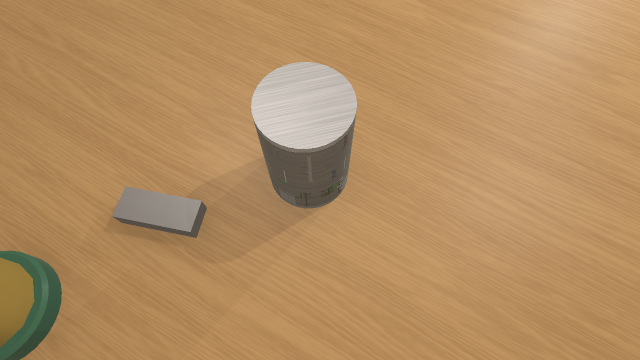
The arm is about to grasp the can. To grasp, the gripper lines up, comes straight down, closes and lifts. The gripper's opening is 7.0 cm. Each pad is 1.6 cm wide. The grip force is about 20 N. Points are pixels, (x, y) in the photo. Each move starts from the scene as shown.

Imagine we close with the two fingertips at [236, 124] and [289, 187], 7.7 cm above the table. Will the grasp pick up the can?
No

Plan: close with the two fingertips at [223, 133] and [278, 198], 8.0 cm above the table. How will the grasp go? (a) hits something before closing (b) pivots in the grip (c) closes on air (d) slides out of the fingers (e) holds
c
